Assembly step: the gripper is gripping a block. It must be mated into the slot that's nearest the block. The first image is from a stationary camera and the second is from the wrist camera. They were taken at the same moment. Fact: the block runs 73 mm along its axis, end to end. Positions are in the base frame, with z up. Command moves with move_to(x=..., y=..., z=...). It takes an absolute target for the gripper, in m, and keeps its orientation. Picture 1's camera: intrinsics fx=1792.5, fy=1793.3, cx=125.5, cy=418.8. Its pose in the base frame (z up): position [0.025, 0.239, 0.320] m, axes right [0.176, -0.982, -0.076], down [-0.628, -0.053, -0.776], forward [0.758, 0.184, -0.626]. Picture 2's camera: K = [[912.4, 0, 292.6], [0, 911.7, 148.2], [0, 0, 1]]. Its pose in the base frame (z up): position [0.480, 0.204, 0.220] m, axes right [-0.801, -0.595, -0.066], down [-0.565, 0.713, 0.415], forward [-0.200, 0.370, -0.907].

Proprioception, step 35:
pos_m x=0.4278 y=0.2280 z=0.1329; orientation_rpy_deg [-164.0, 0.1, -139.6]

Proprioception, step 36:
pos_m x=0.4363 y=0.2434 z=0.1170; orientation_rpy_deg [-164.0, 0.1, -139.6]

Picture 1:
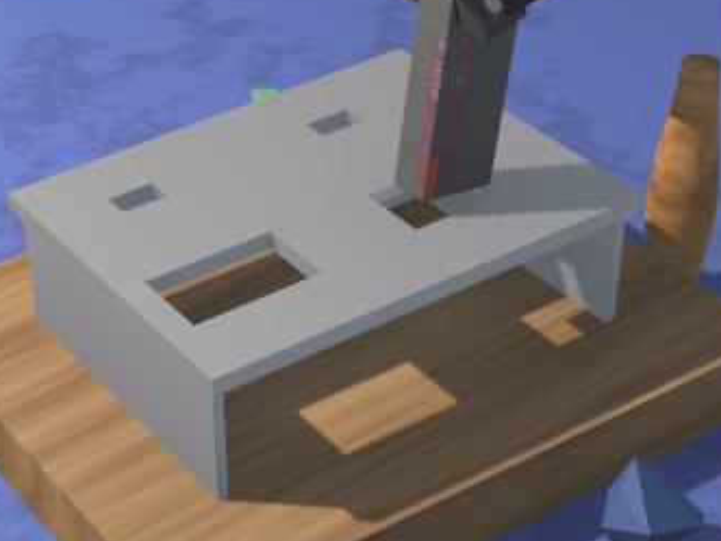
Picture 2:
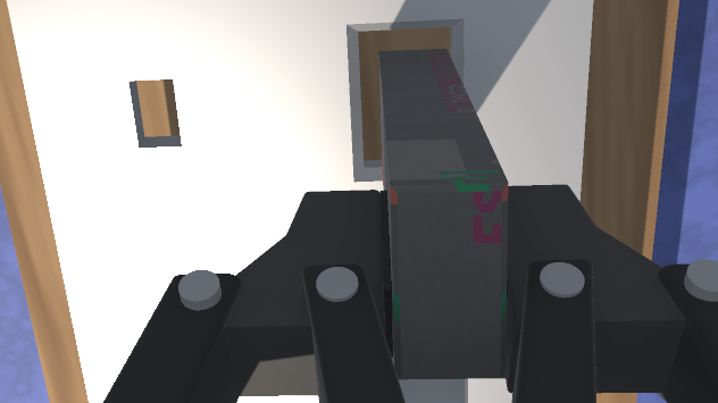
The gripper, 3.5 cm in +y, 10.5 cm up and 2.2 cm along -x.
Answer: move_to(x=0.4143, y=0.2784, z=0.2220)
